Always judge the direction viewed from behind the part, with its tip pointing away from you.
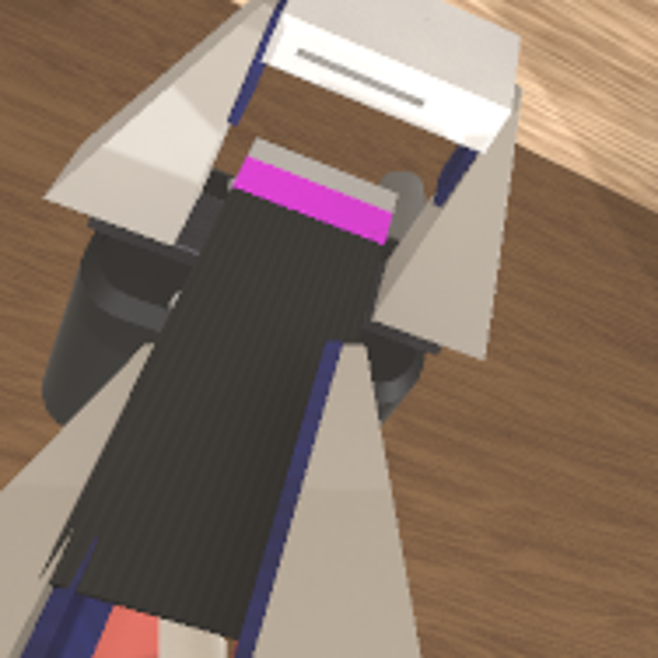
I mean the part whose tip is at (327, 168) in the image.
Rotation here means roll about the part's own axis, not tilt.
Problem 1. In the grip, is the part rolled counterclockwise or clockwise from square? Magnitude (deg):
28 deg clockwise
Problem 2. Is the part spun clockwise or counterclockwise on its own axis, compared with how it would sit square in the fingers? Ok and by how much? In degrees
28 deg clockwise
